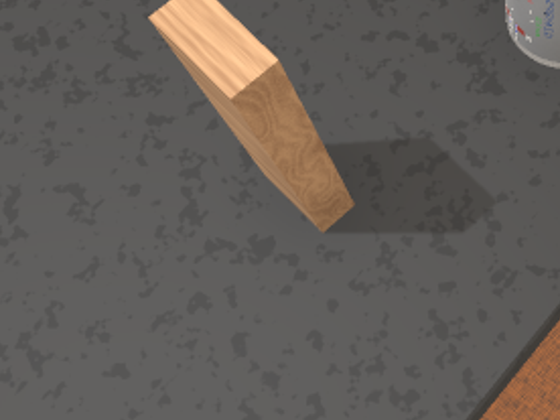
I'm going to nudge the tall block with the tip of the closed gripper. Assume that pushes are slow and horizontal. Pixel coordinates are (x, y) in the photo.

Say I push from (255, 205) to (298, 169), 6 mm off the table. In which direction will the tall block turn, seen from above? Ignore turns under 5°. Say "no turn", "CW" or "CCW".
CW
